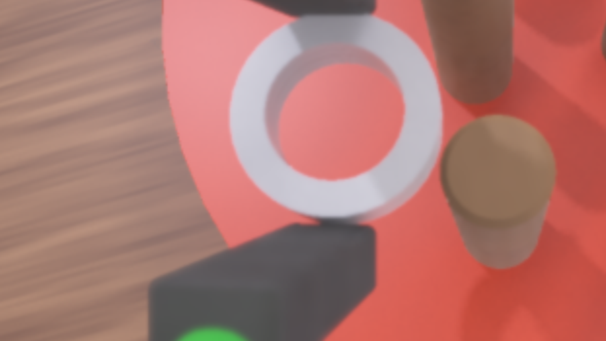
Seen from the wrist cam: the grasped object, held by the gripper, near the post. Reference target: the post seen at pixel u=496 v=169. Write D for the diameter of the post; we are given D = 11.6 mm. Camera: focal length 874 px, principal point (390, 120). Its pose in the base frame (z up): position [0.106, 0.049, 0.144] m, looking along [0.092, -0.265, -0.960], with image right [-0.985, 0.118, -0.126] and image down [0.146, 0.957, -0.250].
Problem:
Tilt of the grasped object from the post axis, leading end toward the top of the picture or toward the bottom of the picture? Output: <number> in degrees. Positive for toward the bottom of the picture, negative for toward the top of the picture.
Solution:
-1

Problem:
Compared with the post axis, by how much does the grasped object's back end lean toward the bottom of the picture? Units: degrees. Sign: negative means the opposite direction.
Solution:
+1

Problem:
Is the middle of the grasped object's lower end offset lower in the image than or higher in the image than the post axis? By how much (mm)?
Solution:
higher, 4.4 mm

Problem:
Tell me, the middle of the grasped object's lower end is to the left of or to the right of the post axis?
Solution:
left

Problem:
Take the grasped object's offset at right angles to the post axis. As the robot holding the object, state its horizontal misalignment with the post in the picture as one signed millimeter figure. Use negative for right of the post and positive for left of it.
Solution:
+15.0 mm

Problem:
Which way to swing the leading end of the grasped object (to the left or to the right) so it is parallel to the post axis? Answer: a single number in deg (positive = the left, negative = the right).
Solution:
-2

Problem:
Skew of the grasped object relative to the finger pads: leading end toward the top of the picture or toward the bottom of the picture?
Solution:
down

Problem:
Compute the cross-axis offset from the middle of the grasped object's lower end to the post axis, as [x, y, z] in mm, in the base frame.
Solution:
[-14.4, 6.1, 0.0]

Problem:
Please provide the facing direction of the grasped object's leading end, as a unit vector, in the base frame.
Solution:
[0.03, -0.02, -1.00]

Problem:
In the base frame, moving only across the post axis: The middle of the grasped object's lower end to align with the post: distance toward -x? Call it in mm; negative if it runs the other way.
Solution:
+14.4

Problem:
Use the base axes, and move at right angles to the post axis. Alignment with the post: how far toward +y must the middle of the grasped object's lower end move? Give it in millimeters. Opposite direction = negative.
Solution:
+6.1
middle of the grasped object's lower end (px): (344, 126)
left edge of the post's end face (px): (447, 170)
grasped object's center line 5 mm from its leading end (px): (336, 114)
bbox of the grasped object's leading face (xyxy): [247, 33, 442, 225]
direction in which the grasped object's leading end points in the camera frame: [0.09, 0.24, 0.97]
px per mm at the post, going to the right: 10.2
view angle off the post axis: 11°

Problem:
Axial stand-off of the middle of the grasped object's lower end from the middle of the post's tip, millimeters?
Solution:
Unclear when looking along the axis: probably 0 to 4 mm. A side view would settle it.
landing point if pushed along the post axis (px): (347, 131)
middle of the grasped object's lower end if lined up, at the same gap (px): (496, 165)
